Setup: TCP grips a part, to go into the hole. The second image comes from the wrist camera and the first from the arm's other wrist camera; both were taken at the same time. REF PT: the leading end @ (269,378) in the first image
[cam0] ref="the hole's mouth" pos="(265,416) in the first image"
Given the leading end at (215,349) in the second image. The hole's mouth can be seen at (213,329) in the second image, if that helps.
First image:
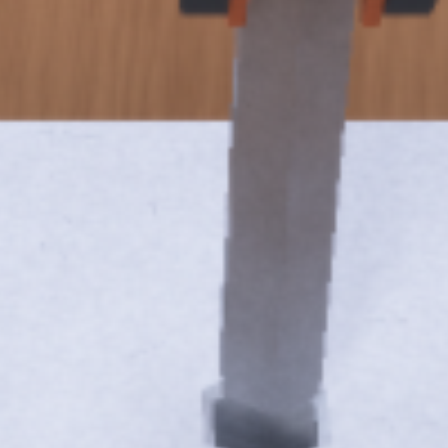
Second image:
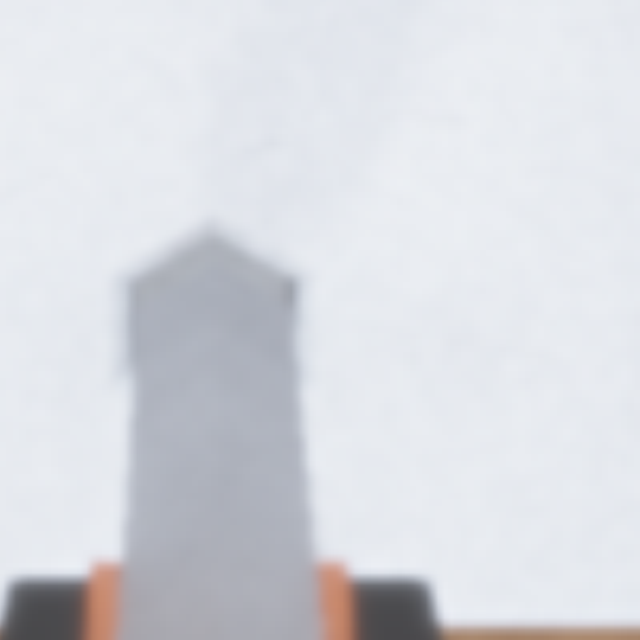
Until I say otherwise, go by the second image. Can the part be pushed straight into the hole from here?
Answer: Yes. It's lined up and straight, so slide it straight in.
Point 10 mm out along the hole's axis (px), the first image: (272,323)
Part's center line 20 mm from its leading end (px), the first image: (282,178)
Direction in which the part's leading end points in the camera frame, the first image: [0.00, 0.75, 0.67]
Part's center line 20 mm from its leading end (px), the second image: (216,468)
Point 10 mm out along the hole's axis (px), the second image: (214,383)
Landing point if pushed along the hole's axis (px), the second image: (214,328)
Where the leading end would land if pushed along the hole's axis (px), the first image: (266,415)
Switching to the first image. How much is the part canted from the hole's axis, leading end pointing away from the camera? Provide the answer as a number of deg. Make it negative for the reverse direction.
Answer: 0.0
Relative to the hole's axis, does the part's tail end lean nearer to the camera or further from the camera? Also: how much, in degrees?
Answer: 0.0°
